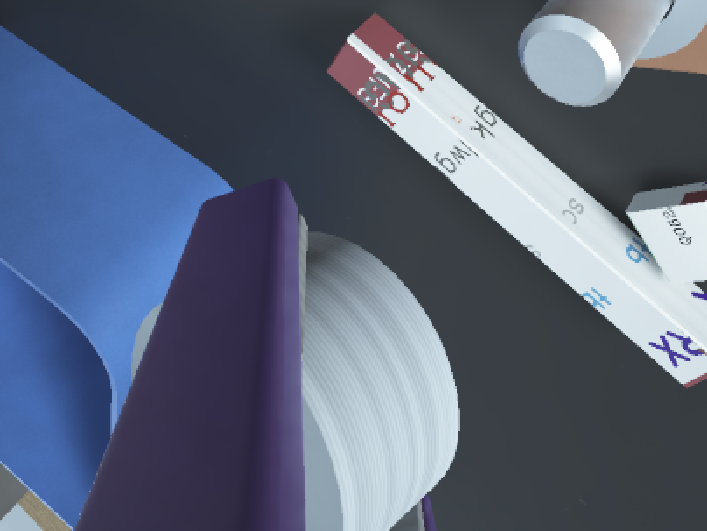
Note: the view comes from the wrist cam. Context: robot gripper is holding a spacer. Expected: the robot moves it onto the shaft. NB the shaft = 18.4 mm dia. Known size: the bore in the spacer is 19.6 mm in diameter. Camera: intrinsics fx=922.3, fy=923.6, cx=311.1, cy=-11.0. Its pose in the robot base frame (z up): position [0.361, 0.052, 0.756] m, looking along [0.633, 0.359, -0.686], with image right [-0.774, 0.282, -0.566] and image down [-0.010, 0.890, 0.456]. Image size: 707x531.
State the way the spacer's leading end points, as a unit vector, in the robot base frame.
[-0.07, 0.30, -0.95]
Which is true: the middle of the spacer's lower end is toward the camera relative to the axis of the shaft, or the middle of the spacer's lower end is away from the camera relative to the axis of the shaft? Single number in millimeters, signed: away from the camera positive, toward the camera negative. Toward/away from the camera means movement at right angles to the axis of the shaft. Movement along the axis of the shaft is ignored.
0.1
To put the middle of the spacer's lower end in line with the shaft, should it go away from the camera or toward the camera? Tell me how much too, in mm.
toward, 0.1 mm
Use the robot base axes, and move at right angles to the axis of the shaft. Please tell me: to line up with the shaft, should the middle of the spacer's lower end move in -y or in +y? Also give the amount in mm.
-y, 0.1 mm
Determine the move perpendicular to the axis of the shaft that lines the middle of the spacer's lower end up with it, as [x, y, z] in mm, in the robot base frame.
[0.0, -0.1, 0.0]
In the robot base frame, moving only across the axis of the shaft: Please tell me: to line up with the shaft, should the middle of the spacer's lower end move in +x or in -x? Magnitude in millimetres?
0.0 mm
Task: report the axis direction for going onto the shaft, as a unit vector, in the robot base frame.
[0.00, 0.00, -1.00]
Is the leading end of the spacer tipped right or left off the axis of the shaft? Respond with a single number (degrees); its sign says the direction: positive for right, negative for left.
14
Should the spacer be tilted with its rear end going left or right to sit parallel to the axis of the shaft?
right
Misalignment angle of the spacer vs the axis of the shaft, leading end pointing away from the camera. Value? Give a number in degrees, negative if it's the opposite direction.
11
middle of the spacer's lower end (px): (347, 362)
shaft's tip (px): (564, 66)
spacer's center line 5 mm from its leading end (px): (319, 382)
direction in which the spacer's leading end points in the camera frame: [0.67, -0.17, 0.72]
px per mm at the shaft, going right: 6.0
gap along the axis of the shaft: 69.2 mm
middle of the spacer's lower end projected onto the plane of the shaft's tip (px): (564, 67)
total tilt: 18 degrees
